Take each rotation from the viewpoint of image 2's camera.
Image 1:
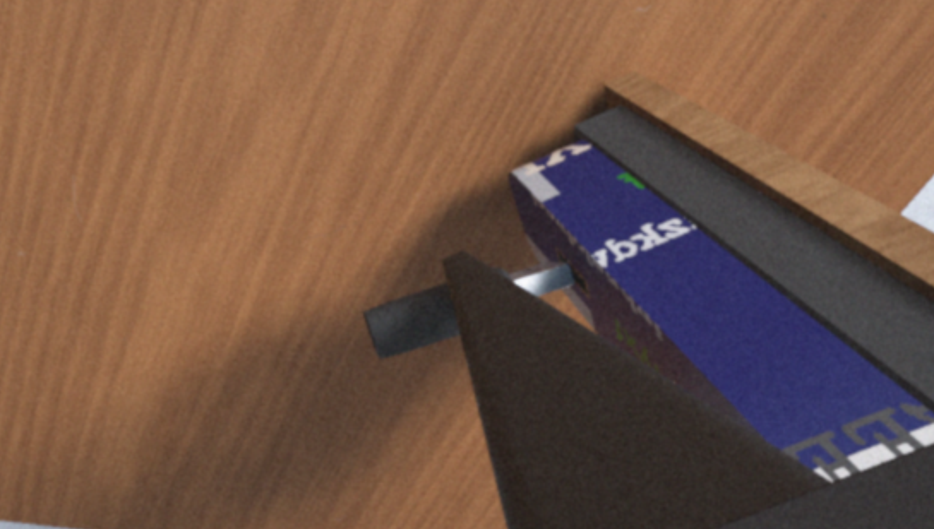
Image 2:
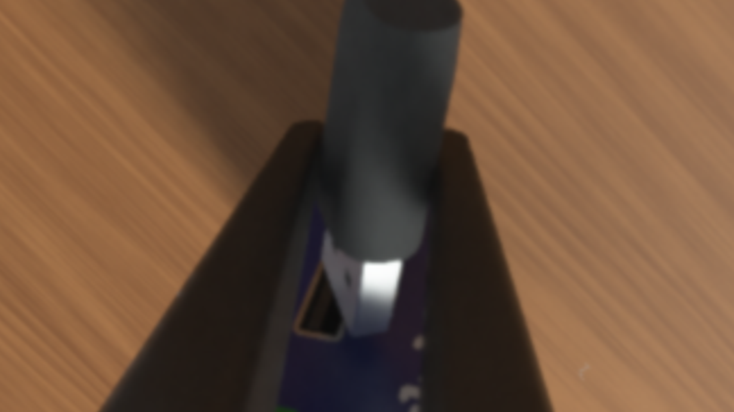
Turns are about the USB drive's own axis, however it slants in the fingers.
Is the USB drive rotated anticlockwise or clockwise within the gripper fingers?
anticlockwise
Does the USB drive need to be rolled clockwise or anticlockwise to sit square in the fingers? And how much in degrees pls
24.3 degrees clockwise
